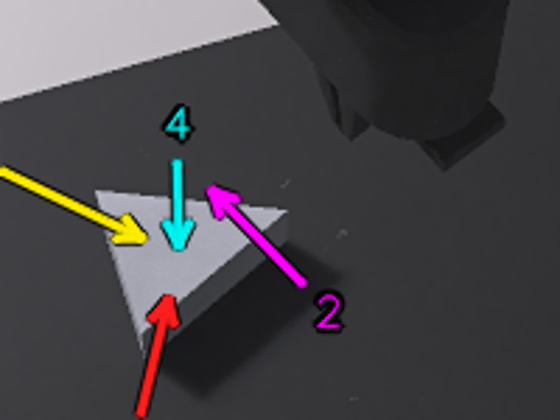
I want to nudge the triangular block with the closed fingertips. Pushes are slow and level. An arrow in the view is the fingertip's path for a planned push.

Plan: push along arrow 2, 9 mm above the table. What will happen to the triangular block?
It slides, and turns counterclockwise by about 50° (seen from above).
